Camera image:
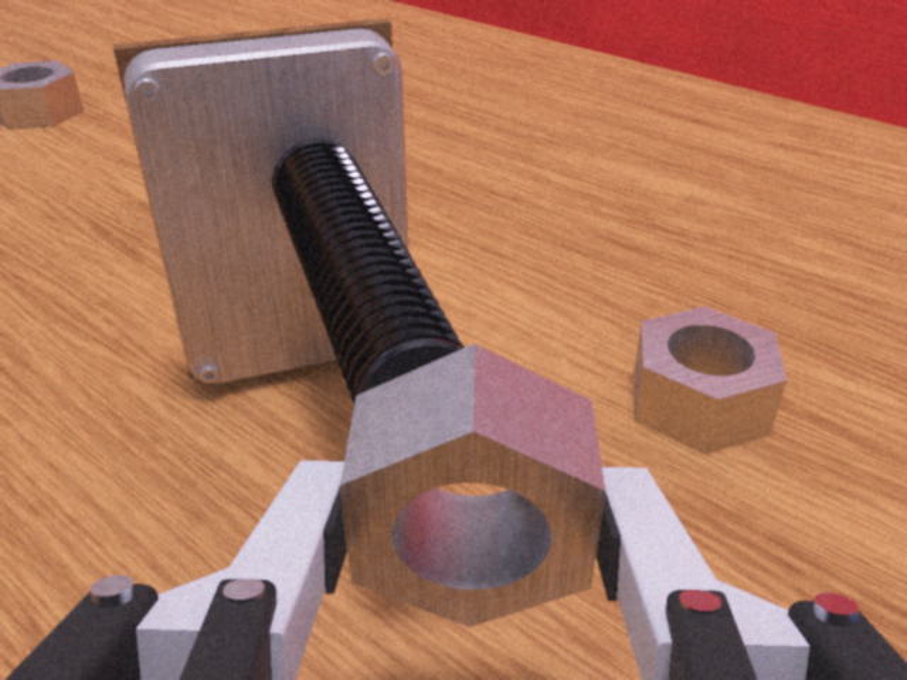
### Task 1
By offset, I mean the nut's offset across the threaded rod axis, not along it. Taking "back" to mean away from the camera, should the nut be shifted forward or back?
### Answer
forward

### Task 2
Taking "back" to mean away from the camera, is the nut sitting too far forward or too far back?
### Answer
too far back

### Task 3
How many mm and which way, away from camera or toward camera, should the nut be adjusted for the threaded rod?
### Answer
2 mm toward the camera.

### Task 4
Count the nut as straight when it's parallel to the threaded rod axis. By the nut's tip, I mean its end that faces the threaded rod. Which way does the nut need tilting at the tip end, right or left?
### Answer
Left

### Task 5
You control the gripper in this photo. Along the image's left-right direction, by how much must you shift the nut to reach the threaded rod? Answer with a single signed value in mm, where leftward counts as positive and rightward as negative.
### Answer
+5 mm

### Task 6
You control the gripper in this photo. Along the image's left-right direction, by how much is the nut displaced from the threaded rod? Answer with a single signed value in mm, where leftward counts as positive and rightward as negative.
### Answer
-5 mm

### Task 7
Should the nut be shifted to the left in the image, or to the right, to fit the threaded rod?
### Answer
It should be shifted to the left.
